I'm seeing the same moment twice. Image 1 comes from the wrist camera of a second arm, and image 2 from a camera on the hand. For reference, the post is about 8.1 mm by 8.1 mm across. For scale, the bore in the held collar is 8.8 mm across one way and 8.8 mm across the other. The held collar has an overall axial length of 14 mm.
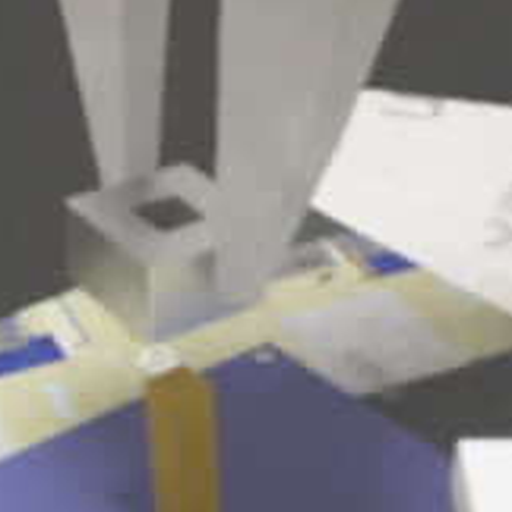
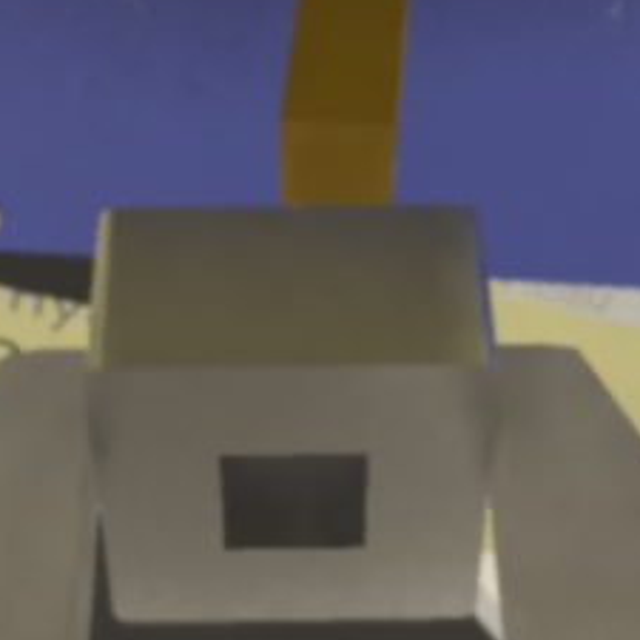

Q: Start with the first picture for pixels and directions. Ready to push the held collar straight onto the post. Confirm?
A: Not yet. Swing the held collar's rear end 5.5° left and 3.4° farther from the camera, pivoting on its leading end. Shift the held collar 1 mm right and 1 mm closer to the camera. Then slide it straight on.
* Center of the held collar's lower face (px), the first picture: [165, 290]
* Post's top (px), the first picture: [177, 376]
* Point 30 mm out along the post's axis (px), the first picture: [165, 214]
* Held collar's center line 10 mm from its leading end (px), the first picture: [168, 236]
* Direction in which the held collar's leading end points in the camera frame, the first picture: [-0.06, 0.75, 0.65]
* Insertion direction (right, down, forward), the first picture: [0.04, 0.79, 0.62]
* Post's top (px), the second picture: [334, 176]
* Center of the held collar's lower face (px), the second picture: [292, 339]
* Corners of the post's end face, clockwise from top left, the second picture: [293, 142], [377, 147], [375, 209], [293, 204]
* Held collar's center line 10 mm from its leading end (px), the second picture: [293, 453]
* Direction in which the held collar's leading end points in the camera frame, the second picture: [-0.03, -0.73, 0.69]
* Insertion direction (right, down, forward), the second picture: [0.08, -0.76, 0.65]
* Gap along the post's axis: 16 mm
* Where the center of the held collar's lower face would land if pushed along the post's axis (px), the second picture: [313, 175]
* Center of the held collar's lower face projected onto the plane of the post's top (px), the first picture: [172, 372]
